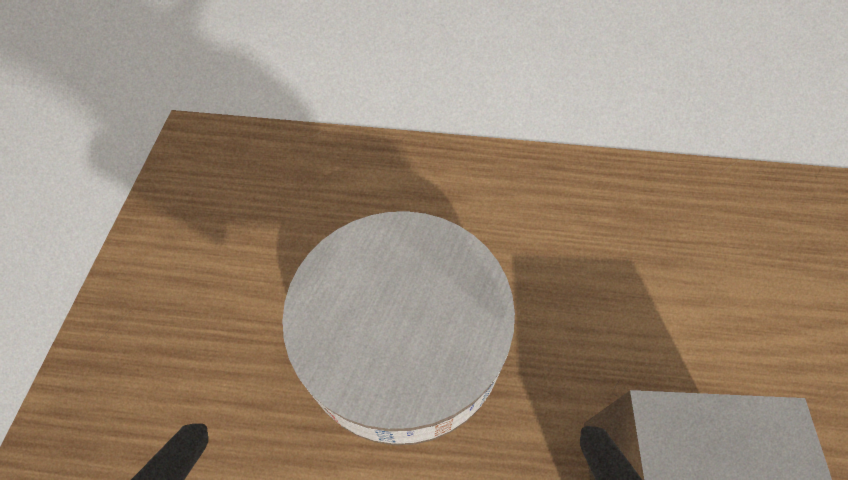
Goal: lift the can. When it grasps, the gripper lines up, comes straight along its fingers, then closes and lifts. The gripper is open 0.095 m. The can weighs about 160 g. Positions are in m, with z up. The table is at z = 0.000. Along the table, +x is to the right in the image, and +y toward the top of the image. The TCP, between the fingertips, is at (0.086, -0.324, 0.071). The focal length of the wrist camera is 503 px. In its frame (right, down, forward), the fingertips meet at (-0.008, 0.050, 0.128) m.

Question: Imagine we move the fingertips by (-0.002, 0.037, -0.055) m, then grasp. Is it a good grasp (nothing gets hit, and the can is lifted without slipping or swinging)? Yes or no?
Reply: Yes

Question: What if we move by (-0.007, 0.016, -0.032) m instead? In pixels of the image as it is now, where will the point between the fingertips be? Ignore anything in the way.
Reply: (378, 401)

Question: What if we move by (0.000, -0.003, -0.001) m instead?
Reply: (393, 446)

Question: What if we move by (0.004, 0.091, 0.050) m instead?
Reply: (410, 33)

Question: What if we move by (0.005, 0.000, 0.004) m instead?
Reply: (413, 432)

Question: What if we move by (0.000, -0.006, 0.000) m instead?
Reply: (392, 461)

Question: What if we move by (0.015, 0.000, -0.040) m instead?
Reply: (447, 456)
